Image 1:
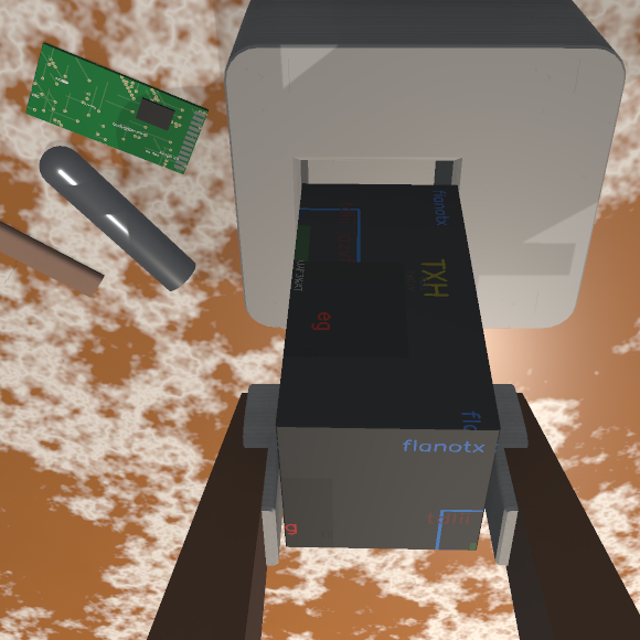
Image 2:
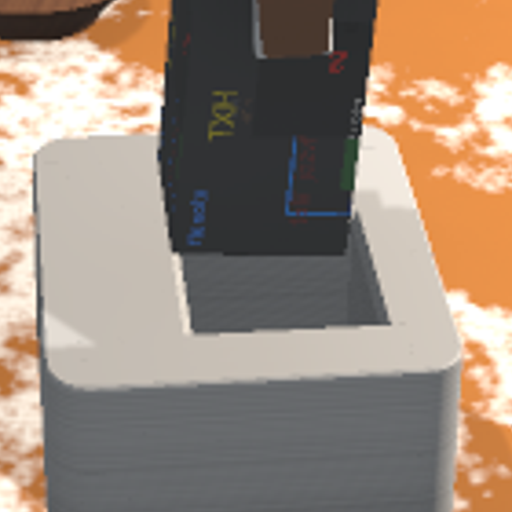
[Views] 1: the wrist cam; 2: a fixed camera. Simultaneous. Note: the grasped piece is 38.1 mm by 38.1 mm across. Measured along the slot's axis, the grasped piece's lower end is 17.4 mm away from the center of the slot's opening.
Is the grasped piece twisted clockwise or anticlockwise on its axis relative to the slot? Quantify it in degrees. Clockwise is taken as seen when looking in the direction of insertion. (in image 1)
0.0°
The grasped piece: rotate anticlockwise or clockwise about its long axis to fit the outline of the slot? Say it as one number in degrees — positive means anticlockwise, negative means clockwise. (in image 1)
0.0
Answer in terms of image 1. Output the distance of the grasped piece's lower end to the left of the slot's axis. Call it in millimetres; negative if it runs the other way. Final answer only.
-0.4
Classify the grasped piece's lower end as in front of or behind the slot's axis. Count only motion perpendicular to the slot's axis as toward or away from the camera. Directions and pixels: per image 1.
in front
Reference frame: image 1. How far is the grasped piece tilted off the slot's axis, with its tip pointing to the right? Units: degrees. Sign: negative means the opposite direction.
1.2
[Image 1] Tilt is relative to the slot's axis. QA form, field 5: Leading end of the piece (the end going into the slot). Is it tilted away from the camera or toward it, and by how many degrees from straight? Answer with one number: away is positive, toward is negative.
-4.1°
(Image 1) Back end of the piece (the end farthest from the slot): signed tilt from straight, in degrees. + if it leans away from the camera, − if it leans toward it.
4.1°
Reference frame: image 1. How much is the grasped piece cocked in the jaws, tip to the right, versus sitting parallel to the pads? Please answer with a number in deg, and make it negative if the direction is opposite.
1.2
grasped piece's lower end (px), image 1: (377, 244)
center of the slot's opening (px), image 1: (375, 228)
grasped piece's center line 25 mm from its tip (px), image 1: (379, 310)
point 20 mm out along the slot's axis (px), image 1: (377, 269)
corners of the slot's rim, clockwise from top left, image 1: (300, 163), (454, 164), (443, 287), (304, 286)
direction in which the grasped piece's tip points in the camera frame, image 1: [0.02, -0.62, 0.79]
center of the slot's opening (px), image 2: (274, 269)
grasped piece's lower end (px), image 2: (248, 206)
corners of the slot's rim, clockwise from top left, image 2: (175, 223), (351, 214), (380, 319), (192, 329)
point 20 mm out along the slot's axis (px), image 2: (276, 195)
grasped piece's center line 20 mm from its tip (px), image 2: (256, 130)
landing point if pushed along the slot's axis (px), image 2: (247, 271)
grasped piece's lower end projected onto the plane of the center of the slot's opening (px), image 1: (375, 209)
